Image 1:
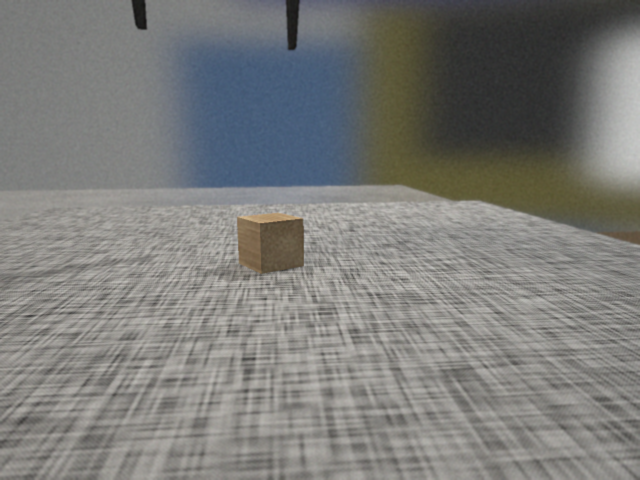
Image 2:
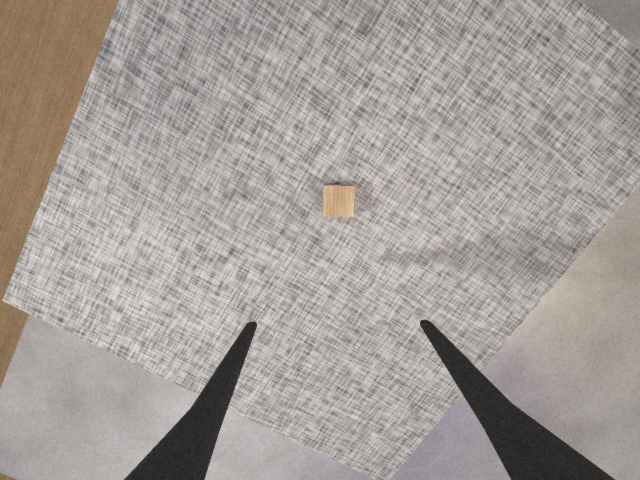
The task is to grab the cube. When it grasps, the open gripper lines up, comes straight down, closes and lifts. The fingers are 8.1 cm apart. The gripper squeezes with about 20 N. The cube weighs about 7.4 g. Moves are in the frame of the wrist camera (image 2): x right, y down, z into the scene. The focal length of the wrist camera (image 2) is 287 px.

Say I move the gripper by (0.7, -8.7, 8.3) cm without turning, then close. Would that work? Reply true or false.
false

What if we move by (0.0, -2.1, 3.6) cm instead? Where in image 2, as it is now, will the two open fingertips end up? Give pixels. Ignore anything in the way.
(269, 273) and (399, 272)

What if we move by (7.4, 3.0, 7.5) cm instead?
(376, 335) and (483, 334)

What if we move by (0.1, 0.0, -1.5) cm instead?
(251, 334) and (433, 332)

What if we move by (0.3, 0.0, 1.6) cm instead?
(268, 316) and (415, 315)
